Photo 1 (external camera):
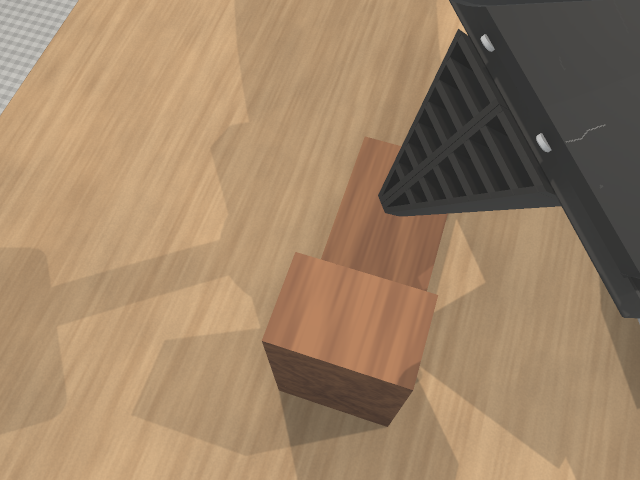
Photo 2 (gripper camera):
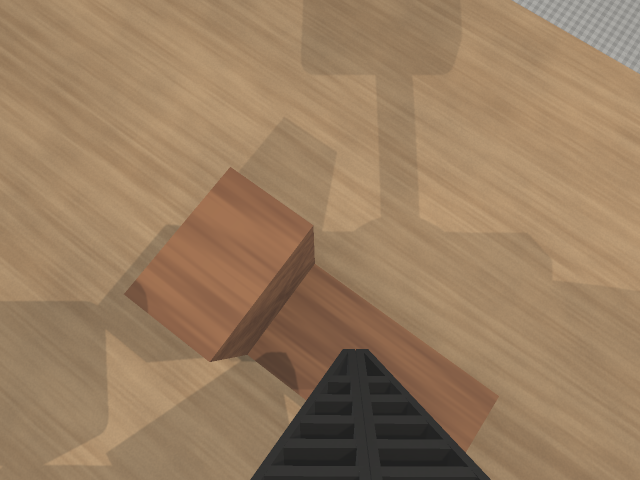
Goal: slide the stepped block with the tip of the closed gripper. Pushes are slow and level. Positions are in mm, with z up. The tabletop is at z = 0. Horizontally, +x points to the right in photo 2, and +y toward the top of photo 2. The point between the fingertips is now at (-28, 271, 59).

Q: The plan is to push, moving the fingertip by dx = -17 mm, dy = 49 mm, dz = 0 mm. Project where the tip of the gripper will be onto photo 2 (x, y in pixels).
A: (294, 190)

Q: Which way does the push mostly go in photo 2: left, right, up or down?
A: up

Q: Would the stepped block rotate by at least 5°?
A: Yes

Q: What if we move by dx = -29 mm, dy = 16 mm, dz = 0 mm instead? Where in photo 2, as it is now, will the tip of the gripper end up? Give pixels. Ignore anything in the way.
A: (251, 301)

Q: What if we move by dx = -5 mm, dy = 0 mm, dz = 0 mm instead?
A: (334, 360)

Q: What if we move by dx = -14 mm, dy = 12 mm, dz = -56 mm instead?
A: (309, 323)
